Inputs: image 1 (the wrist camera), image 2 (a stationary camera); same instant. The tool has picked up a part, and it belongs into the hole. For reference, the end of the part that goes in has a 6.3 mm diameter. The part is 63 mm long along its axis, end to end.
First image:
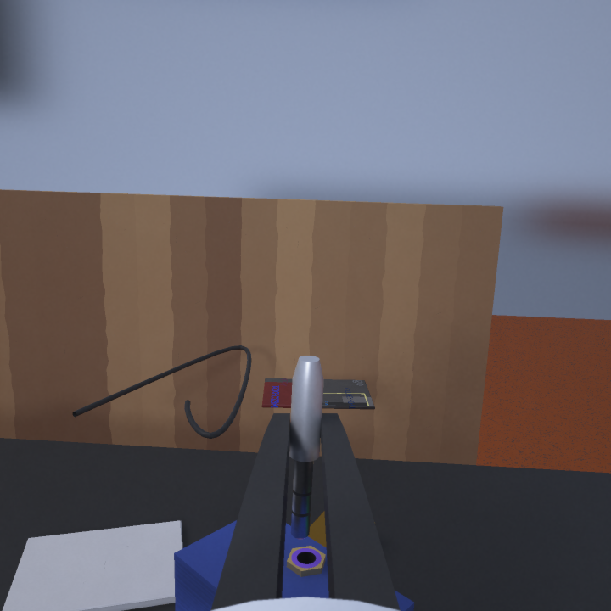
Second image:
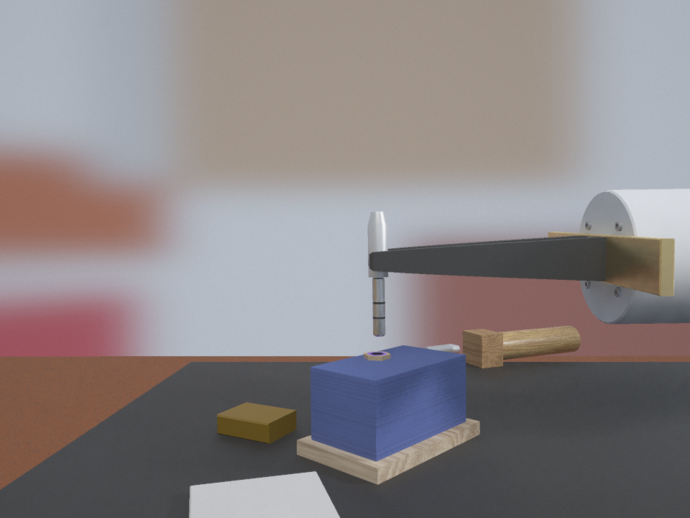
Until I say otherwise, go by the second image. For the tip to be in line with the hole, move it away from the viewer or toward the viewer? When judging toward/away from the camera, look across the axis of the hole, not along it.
Away

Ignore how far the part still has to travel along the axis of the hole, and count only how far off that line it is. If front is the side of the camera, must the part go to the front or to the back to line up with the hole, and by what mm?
To the back, 2 mm.

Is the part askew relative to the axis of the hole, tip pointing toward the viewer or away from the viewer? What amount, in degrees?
1° toward

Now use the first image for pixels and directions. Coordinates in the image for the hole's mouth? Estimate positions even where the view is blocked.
(306, 557)

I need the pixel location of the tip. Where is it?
(300, 535)

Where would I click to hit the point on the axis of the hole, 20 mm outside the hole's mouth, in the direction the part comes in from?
(308, 506)

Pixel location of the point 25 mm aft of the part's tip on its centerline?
(303, 468)

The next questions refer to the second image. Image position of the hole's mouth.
(377, 353)

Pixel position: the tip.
(379, 336)

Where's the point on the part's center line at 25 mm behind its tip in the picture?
(378, 286)

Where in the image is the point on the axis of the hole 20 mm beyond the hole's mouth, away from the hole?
(376, 314)

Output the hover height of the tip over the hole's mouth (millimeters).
10

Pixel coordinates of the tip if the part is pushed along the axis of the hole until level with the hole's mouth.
(379, 354)

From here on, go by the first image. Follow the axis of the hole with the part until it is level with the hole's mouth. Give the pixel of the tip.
(299, 559)

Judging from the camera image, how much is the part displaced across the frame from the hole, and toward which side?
2 mm toward the left

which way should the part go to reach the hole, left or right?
right
